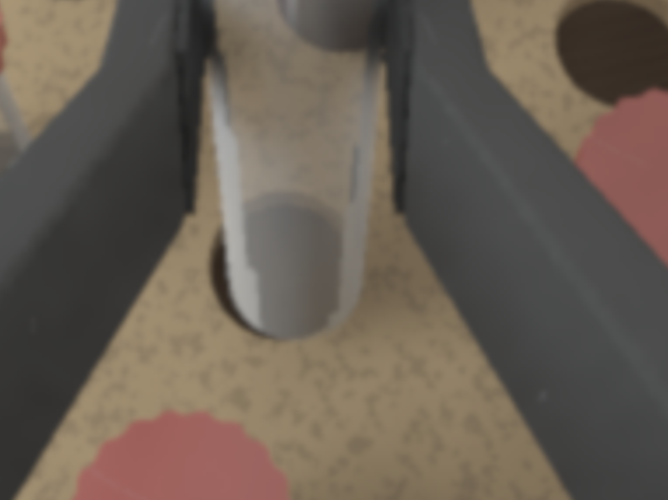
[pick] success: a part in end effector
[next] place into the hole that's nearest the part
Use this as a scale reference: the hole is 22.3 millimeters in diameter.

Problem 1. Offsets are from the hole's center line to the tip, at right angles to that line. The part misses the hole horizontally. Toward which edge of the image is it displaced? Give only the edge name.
right

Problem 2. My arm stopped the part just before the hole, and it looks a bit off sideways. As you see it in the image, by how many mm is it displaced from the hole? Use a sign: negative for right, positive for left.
-2 mm

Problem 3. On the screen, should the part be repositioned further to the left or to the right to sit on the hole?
It should be repositioned further to the left.

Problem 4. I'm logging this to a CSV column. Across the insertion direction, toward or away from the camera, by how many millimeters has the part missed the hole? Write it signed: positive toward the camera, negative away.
4

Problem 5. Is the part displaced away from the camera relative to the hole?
No

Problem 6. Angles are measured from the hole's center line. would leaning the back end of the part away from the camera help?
no

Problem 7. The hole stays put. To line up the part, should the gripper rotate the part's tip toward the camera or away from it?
Rotate the tip 4° away from the camera.

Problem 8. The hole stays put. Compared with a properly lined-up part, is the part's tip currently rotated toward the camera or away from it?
The tip is rotated 4° toward the camera.
